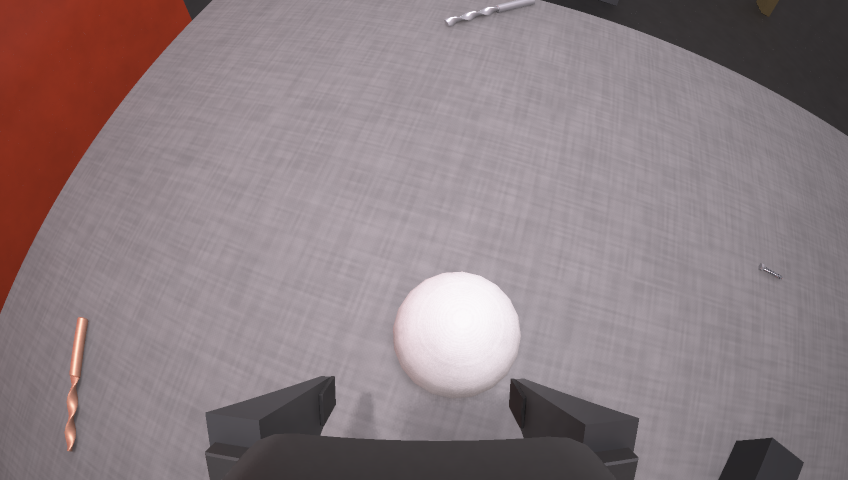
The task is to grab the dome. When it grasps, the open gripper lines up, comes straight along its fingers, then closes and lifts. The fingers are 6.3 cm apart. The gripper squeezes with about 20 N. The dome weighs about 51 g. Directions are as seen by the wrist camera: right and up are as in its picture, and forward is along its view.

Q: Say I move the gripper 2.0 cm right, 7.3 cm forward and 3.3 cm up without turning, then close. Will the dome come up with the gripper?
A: No

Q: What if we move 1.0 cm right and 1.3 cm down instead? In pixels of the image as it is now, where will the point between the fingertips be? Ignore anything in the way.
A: (449, 426)

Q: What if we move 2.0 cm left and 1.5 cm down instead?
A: (367, 430)
